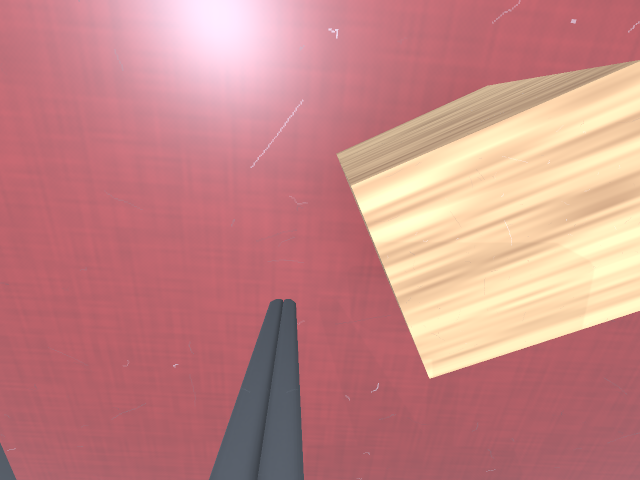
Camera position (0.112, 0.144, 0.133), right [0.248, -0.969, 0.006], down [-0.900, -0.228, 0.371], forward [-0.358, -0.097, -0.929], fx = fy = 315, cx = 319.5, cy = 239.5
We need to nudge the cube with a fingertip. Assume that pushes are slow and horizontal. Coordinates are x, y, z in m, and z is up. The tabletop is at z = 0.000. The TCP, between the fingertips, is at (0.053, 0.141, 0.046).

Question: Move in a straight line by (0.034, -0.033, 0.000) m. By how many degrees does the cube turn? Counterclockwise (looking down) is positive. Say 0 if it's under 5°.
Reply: -7

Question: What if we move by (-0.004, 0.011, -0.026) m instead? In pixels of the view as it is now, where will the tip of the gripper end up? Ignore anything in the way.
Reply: (260, 271)

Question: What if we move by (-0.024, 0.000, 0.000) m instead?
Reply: (269, 363)

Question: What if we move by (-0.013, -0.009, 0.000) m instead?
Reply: (303, 343)

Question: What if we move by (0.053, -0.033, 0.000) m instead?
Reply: (443, 171)
